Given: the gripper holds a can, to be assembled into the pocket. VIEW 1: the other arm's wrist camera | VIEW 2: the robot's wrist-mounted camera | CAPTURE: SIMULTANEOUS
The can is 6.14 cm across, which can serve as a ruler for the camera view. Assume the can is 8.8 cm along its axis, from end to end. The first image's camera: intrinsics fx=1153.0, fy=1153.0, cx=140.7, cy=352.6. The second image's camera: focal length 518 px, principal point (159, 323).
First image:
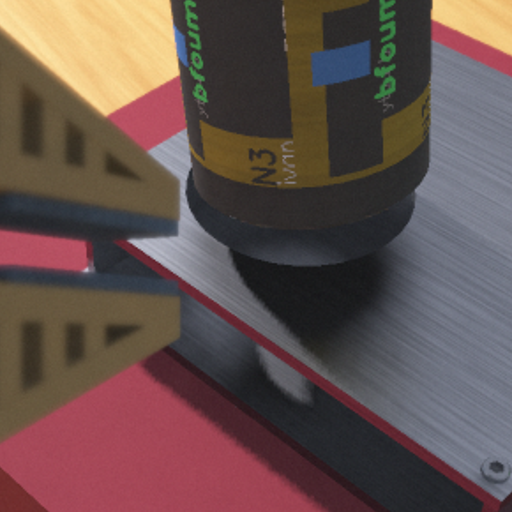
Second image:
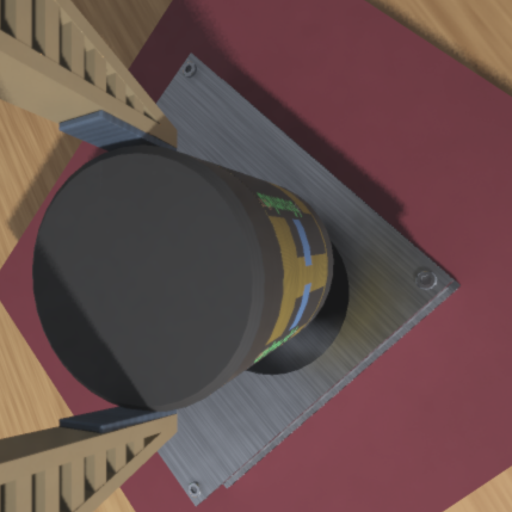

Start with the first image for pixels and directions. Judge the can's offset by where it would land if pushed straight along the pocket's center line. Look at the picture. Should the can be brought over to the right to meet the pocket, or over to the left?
left

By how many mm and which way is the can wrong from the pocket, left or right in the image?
2 mm right

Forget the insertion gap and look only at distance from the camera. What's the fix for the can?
Move it away from the camera.

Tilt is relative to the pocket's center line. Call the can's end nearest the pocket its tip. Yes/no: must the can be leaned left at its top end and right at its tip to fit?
no

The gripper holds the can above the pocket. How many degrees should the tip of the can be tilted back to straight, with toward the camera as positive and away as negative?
-7.4°

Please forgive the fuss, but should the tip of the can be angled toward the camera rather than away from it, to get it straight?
No
